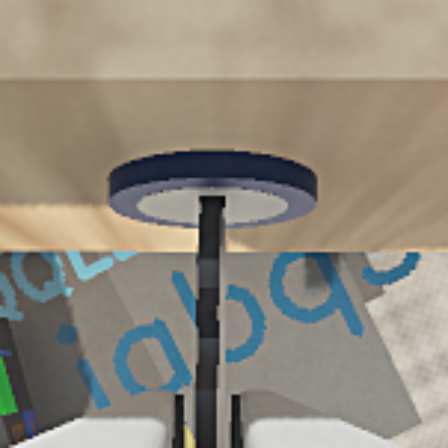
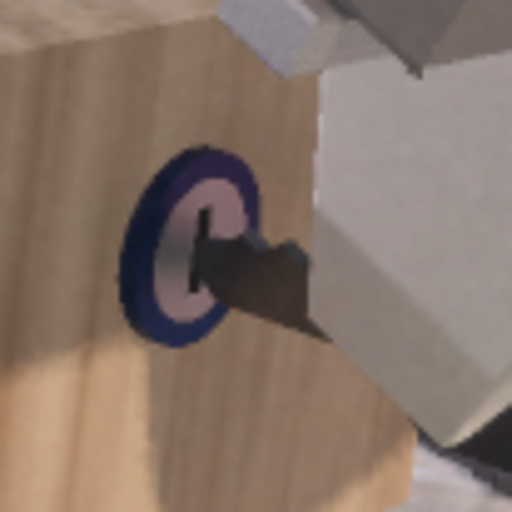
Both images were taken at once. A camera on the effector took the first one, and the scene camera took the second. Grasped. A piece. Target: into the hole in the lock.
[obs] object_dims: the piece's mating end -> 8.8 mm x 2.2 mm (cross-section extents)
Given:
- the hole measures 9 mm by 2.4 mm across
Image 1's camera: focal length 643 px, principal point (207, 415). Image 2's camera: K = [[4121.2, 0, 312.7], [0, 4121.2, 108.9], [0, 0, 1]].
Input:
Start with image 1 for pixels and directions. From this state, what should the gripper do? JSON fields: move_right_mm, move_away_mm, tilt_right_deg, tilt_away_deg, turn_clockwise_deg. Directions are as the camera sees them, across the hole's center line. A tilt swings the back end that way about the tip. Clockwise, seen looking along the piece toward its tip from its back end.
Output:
{"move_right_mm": 0.0, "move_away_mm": 0.0, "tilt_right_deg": 0, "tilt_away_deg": 0, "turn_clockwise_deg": 6}
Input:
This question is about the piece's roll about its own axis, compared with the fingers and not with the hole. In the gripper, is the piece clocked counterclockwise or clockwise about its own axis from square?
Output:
counterclockwise
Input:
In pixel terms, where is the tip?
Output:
(212, 209)
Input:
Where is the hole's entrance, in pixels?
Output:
(212, 207)
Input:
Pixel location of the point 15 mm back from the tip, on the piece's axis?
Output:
(211, 361)
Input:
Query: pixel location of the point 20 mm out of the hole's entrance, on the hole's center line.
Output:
(211, 410)
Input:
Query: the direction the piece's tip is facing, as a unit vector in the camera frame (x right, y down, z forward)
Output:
[0.01, -1.00, -0.08]
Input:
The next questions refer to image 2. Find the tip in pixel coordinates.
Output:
(201, 250)
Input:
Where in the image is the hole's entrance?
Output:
(199, 249)
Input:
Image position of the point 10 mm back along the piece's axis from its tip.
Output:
(281, 278)
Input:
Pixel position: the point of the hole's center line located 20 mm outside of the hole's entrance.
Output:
(363, 306)
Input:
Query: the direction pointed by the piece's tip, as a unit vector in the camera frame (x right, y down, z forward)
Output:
[-0.80, -0.26, 0.54]
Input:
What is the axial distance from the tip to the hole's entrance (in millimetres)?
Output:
0
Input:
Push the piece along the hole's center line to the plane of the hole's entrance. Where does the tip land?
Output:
(199, 249)
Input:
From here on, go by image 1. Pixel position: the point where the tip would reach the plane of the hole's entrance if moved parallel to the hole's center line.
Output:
(212, 207)
